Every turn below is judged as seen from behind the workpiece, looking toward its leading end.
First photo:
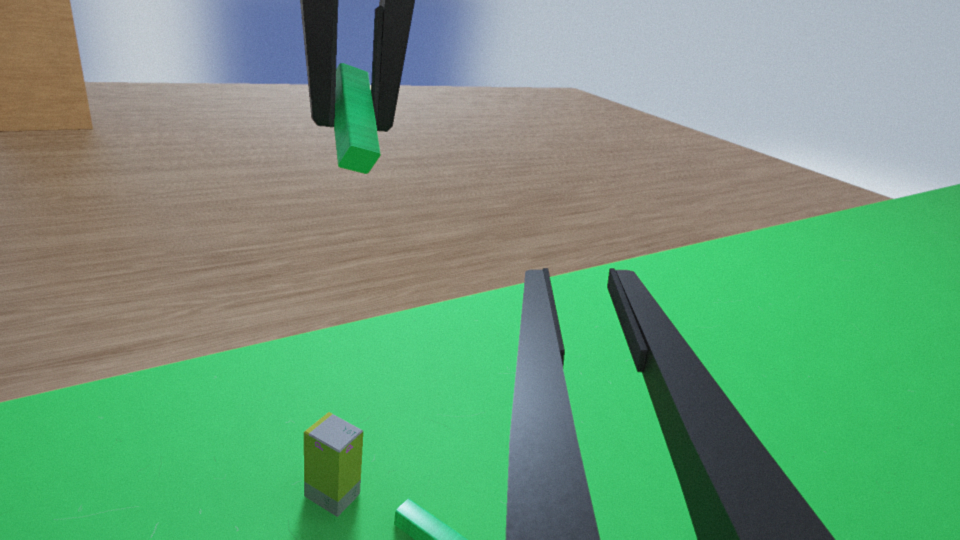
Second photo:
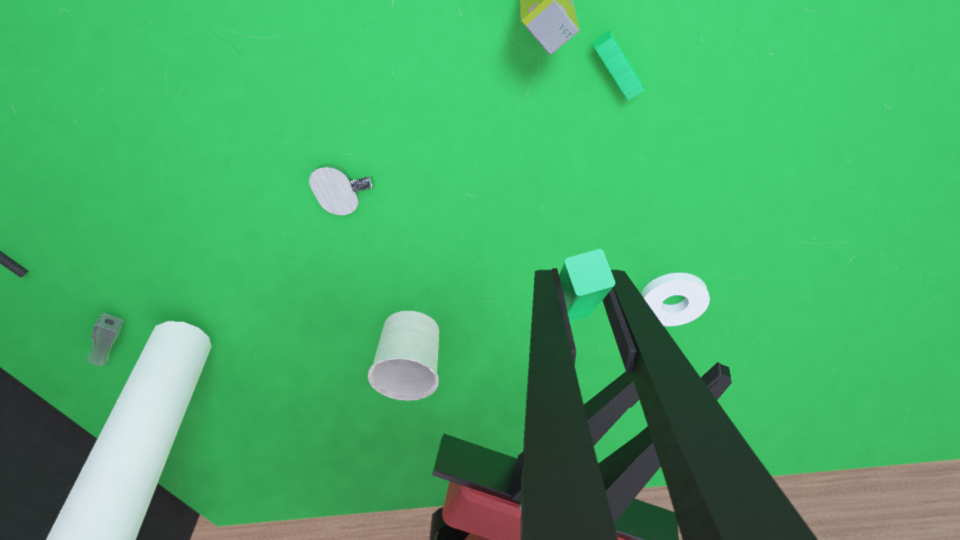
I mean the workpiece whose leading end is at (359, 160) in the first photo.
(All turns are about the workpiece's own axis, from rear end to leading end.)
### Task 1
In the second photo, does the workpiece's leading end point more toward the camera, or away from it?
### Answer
Away
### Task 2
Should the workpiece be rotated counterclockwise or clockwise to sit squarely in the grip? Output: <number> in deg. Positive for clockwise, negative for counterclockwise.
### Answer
16
